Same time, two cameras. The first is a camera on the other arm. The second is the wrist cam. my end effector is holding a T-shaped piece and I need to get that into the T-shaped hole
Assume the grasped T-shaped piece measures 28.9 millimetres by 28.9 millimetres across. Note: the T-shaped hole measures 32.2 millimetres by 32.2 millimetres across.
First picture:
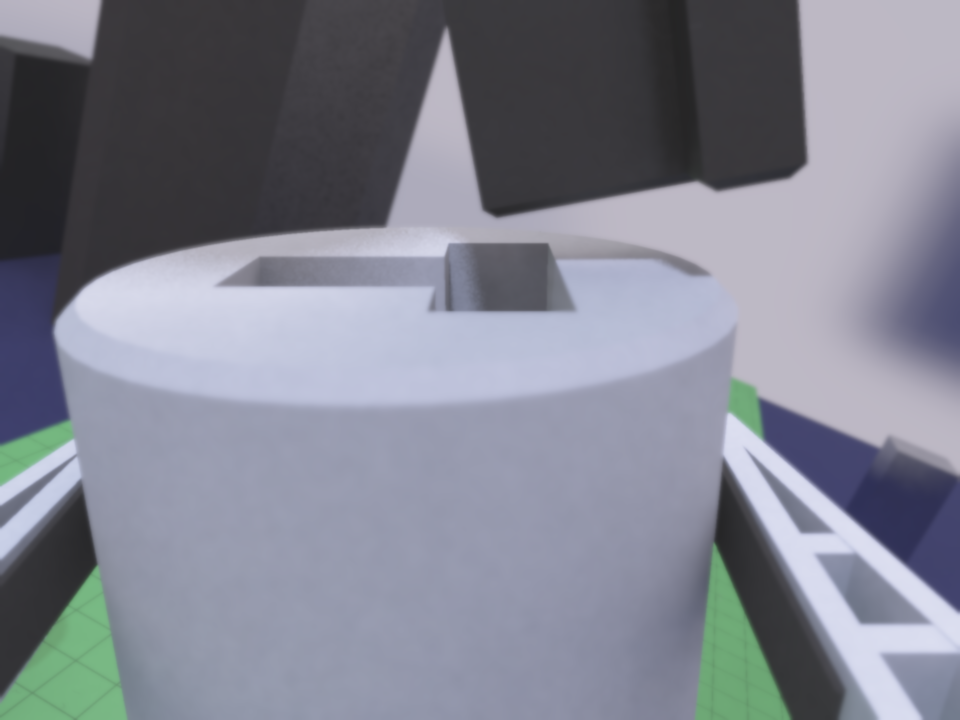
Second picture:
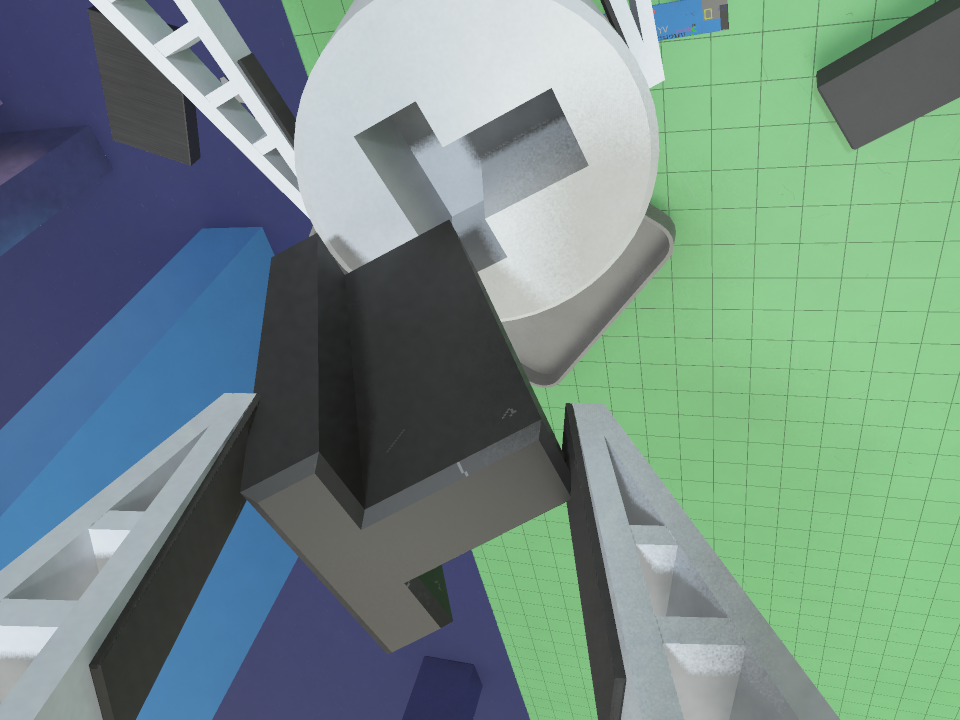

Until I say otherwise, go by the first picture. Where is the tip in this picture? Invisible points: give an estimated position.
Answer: [622, 189]
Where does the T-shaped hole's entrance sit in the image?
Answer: [398, 270]
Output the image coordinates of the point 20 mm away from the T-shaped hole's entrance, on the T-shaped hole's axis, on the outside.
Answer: [390, 55]
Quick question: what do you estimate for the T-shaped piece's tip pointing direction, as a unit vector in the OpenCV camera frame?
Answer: [0.19, 0.93, 0.31]
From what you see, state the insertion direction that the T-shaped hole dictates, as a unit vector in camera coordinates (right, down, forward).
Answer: [0.00, 0.95, 0.31]
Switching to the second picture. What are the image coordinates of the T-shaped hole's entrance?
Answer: [485, 173]
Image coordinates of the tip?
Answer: [390, 283]
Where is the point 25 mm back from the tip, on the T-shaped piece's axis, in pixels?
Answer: [404, 351]
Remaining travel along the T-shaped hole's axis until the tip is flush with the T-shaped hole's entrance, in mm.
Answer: 7 mm
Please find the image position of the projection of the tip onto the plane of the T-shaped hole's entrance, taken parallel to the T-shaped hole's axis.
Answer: [393, 263]
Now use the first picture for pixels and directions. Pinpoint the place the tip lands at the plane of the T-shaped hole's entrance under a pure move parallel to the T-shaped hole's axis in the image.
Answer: [618, 257]
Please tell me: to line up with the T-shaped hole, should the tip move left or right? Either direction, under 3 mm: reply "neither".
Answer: left
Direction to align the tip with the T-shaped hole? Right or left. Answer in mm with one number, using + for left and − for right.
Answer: 23
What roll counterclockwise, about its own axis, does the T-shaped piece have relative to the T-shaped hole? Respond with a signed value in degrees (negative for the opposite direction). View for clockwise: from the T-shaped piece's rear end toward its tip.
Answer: -3.5
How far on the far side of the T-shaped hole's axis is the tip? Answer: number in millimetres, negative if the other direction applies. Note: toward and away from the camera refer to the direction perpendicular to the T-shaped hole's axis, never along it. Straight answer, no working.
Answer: 8
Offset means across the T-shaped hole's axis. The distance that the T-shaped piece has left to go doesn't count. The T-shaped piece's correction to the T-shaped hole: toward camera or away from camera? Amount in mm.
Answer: Toward camera, 8 mm.
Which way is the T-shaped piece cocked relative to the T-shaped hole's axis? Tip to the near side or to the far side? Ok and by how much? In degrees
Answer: far side, 0.4°
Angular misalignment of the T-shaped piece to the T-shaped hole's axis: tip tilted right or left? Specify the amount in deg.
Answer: right, 10.8°
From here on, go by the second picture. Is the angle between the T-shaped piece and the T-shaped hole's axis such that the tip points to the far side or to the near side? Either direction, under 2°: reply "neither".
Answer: far side
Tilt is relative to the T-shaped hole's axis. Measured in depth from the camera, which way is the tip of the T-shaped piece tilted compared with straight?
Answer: Away from the camera
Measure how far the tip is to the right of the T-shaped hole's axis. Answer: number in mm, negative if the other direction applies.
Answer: -15
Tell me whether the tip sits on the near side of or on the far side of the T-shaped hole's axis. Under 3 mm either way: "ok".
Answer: far side
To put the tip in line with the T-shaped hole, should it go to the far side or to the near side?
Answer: near side
